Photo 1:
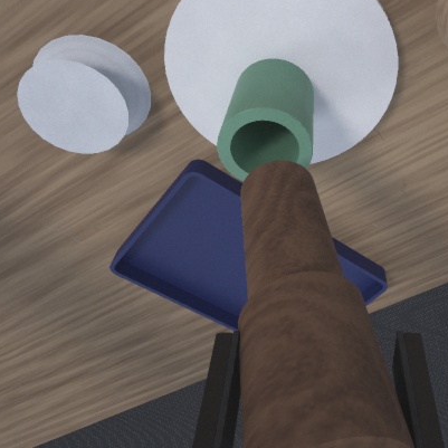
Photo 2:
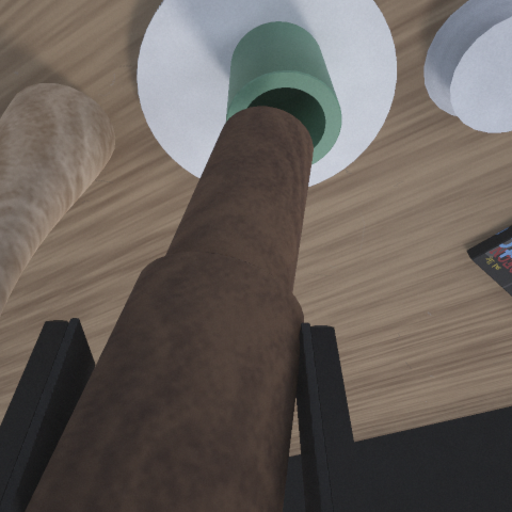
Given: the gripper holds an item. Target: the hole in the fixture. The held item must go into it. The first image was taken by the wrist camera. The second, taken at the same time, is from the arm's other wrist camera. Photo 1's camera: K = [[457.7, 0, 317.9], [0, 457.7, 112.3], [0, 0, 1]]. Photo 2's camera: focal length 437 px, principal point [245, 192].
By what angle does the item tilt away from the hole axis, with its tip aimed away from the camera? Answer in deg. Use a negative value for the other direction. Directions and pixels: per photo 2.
-1
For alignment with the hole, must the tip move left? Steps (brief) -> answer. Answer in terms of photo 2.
Tip at [266, 144], hole at [283, 126]
Gap along the axis ≈ 16.7 mm
Pushed straight in, it lands at [265, 113]
Its miss has a component of 17.2 px left
Scale that way ≈ 3.37 px/mm
Offset = 17.2 / 3.37 = 5.1 mm
Answer: No
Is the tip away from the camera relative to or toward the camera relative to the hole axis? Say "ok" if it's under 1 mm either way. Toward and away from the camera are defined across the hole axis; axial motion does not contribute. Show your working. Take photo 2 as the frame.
Photo 2: tip at [266, 144], hole at [283, 126]
Photo 1: tip at [277, 188], hole at [264, 150]
Let g be the gap along the axis, d the offset away from photo 2's camera, and s the offset to the right in photo 2
s ≈ -5.1 mm
In photo 2 it looks 4.0 mm out along the axis: 0.5 g + 0.86 d + 0.03 s = 4.0
In photo 1 it looks 12.0 mm out along the axis: 0.57 g - 0.77 d + 0.27 s = 12.0
Solving: g = 16.8 mm, d = -4.9 mm
Answer: Toward
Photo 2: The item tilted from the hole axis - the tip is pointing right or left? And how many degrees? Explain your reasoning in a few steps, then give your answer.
Tip at [266, 144]
50 mm back along its center line: [221, 299]
If it were straight, that would be at [275, 296]
The difference has a component of 54.7 px left
At about 5.59 px/mm, that's 54.7 / 5.59 = 9.8 mm
Its tail end leans asin(9.8 / 50) = 11° that way, so its tip points right
Answer: Right, 11°
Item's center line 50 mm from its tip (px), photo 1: [301, 310]
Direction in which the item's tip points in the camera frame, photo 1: [-0.19, -0.45, 0.87]
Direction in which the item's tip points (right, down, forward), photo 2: [0.20, -0.64, 0.74]
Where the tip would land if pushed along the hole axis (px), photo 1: [281, 159]
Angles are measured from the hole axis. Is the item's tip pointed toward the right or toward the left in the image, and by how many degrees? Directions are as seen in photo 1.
Toward the left, 10°
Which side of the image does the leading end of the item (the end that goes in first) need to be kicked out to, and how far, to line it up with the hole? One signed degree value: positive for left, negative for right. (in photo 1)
-10°
